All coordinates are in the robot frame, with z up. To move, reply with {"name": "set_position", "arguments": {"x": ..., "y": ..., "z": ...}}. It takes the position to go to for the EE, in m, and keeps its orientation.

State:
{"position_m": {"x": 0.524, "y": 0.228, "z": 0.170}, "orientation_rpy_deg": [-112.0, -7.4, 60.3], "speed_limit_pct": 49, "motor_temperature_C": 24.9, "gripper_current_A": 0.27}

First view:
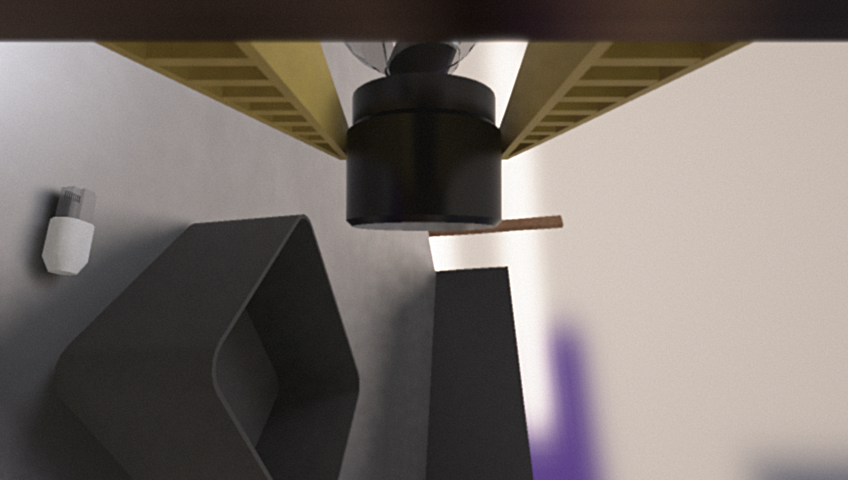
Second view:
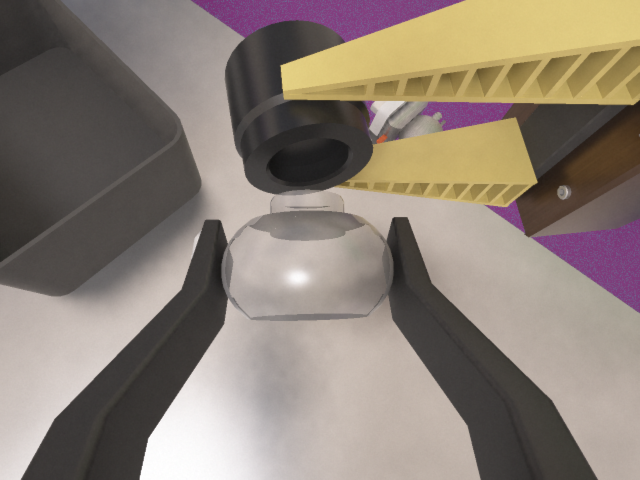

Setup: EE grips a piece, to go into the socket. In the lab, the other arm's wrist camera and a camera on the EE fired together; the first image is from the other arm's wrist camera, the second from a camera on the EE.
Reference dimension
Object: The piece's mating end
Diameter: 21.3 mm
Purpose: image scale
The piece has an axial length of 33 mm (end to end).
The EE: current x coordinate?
0.524
